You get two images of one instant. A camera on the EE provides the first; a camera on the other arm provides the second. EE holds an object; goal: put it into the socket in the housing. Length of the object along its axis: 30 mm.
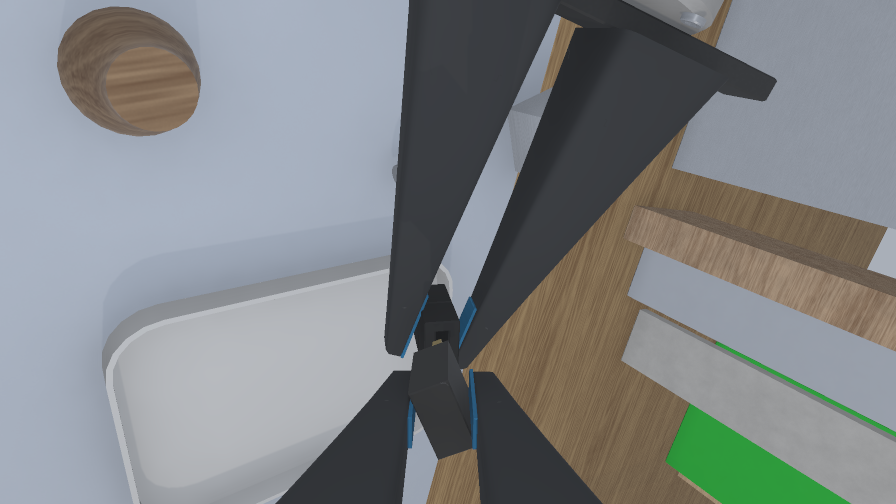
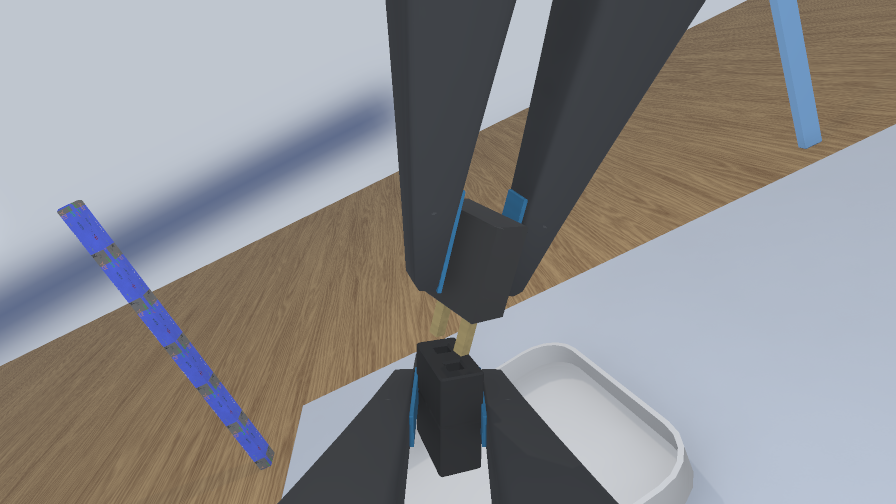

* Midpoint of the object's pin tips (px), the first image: [443, 357]
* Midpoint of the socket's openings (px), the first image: [441, 350]
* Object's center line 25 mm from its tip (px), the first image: [443, 409]
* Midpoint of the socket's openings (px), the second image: [448, 356]
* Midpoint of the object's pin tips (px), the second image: [448, 342]
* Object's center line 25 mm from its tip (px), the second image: [476, 234]
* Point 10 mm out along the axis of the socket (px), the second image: [448, 313]
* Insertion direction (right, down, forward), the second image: [-0.01, 0.96, 0.29]
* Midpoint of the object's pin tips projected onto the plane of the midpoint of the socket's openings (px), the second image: [448, 356]
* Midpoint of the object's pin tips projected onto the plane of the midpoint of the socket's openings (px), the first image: [441, 350]
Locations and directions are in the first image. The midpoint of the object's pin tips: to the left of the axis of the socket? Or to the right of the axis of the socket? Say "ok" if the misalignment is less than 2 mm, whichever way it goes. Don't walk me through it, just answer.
ok
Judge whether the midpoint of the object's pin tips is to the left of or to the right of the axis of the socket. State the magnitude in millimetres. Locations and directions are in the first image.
0 mm
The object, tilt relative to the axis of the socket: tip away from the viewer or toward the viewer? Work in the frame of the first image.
Away
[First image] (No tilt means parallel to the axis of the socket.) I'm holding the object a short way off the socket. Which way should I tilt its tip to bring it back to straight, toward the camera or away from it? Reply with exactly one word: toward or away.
toward
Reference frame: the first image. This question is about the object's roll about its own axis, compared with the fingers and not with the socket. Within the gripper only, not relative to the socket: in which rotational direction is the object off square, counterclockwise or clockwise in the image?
Counterclockwise
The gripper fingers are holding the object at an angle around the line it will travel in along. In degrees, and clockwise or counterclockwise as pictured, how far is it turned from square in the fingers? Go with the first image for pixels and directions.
22.5 degrees, counterclockwise
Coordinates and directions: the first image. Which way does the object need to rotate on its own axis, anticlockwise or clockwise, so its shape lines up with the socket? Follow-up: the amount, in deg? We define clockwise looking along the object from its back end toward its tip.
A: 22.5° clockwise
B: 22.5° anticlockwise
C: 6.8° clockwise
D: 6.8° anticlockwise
A
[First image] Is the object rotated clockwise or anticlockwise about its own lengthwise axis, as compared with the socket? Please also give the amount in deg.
Anticlockwise, 22.5°
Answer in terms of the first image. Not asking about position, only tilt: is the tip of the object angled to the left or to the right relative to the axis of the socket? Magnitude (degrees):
Right, 8.1°
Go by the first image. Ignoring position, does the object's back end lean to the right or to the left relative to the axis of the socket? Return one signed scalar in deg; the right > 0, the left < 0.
-8.1
